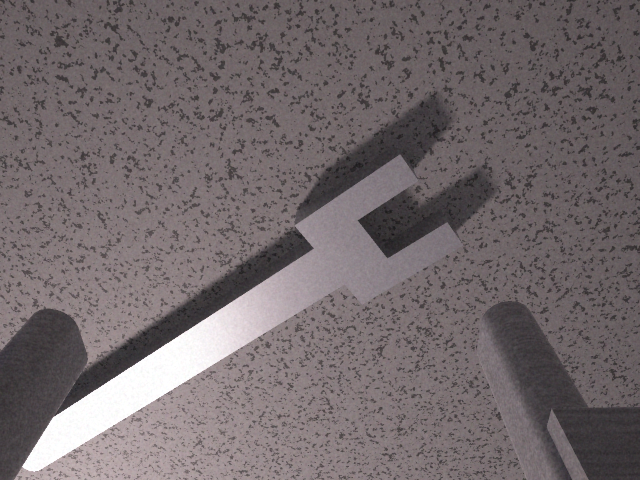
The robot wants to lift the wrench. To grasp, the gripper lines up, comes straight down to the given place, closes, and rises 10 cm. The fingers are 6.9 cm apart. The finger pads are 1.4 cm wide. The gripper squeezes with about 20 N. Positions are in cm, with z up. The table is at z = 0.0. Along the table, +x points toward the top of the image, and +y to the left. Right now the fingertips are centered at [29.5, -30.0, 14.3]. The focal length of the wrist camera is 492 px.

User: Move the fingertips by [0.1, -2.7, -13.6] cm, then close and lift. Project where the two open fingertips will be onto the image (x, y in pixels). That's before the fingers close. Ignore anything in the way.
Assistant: [290, 126] and [455, 122]

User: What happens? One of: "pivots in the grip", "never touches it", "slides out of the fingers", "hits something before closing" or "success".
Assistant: never touches it

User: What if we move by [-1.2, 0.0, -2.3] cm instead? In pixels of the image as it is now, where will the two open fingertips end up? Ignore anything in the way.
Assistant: [141, 314] and [441, 309]
